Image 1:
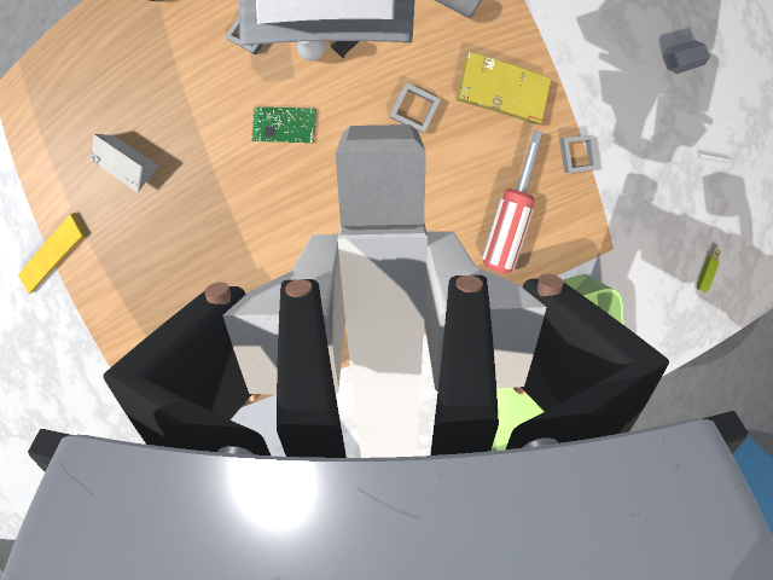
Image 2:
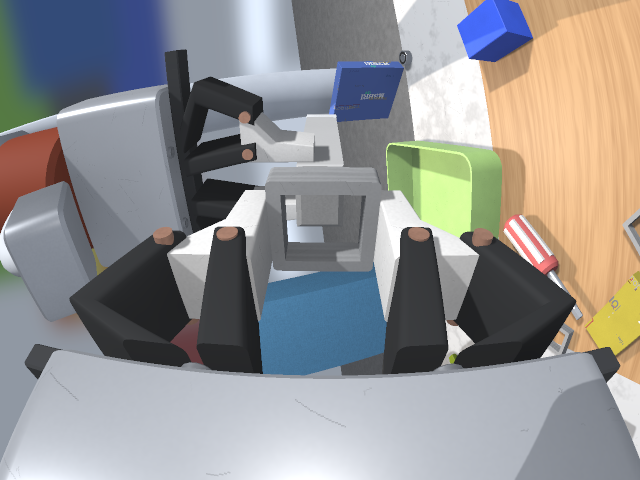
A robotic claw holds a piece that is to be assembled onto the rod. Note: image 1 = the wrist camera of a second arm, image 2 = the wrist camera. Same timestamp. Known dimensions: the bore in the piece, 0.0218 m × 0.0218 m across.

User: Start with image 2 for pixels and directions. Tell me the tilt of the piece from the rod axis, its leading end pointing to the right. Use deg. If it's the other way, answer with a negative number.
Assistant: 0
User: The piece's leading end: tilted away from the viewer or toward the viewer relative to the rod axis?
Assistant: toward
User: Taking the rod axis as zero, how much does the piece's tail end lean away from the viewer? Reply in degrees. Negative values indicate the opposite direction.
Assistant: 3
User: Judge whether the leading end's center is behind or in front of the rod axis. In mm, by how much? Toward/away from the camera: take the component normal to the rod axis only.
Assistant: in front, 9.0 mm
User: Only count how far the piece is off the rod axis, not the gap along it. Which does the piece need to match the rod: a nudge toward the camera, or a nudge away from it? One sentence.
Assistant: It needs a nudge away from the camera.
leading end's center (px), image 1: (332, 39)
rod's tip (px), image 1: (380, 131)
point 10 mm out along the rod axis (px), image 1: (379, 84)
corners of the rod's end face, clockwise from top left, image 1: (350, 125), (409, 124), (414, 138), (346, 140)
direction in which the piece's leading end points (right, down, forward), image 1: [-0.04, 0.81, 0.58]
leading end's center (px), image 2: (323, 212)
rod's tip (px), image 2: (319, 208)
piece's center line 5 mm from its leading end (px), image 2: (323, 221)
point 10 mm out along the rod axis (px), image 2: (319, 222)
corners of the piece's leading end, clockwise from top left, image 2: (269, 166), (377, 167), (369, 252), (277, 251)
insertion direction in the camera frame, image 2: [0.01, -0.54, 0.84]
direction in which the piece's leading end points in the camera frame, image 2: [0.02, -0.59, 0.81]
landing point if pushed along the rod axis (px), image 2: (323, 185)
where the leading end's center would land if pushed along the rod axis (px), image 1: (337, 131)
